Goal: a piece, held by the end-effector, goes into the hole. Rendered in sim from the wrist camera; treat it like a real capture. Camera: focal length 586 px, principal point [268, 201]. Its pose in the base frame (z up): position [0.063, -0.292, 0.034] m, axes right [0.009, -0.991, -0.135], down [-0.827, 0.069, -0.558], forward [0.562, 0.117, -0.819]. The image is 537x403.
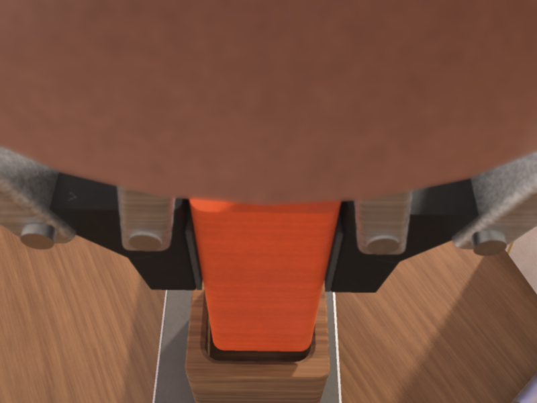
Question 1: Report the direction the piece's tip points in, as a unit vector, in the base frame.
[0.00, 0.15, -0.99]

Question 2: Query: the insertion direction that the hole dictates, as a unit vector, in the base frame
[0.00, 0.15, -0.99]

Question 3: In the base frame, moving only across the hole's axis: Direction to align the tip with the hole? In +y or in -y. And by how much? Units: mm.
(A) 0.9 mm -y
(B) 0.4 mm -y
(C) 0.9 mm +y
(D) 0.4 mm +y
C

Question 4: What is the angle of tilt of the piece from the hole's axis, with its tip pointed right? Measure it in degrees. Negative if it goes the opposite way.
0

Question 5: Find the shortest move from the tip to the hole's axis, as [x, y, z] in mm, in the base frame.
[0.0, 0.9, 0.1]

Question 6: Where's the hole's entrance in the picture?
[258, 309]

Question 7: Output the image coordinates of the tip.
[262, 304]

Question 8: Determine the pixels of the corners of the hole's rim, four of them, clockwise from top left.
[210, 263], [308, 264], [311, 360], [203, 359]

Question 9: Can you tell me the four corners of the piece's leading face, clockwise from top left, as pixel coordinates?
[217, 261], [308, 263], [311, 351], [212, 350]

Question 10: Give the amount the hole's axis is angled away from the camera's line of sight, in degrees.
24°

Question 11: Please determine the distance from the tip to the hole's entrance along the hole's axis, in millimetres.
2.8 mm

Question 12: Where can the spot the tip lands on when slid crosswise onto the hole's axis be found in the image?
[258, 304]

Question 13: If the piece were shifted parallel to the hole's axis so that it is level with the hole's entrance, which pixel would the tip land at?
[262, 309]
